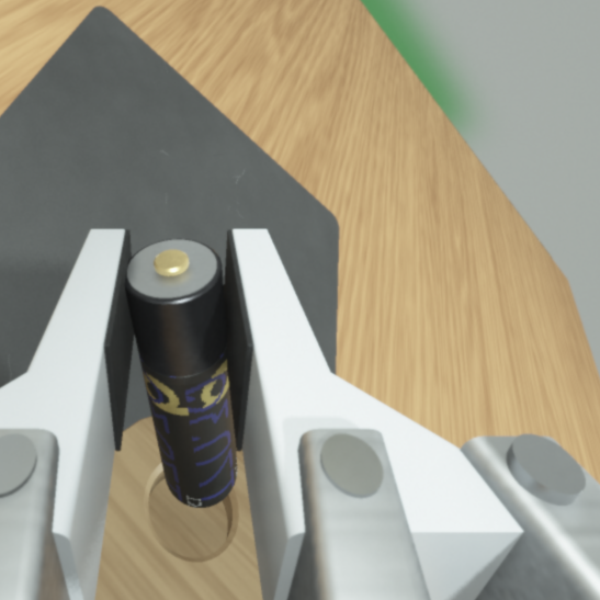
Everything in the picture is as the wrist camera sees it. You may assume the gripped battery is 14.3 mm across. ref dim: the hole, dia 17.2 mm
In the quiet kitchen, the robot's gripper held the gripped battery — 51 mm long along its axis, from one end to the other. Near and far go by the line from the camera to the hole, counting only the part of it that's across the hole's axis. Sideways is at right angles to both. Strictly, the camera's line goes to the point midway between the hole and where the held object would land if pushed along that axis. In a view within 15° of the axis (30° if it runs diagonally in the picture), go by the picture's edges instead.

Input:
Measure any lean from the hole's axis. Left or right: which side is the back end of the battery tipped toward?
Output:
Left

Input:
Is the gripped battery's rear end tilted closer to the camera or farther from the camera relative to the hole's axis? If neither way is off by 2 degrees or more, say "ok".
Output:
Closer

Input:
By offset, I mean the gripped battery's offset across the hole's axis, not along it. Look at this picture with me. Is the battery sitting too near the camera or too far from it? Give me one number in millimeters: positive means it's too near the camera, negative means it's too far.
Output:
-2.1 mm

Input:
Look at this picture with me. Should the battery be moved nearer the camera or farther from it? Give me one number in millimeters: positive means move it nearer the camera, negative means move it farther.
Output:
+2.1 mm

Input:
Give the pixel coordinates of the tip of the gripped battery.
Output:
(200, 468)

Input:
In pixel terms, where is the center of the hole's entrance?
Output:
(191, 503)

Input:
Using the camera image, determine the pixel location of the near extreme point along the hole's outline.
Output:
(176, 549)

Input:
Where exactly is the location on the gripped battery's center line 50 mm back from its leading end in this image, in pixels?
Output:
(171, 266)

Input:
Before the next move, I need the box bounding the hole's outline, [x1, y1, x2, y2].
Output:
[149, 459, 233, 554]

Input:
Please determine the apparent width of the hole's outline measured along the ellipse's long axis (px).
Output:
98 px

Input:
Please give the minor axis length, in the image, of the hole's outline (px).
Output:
82 px

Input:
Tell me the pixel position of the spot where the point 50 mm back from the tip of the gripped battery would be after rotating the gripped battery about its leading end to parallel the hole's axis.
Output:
(267, 266)

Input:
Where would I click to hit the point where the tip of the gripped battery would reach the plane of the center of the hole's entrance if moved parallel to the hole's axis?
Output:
(192, 491)
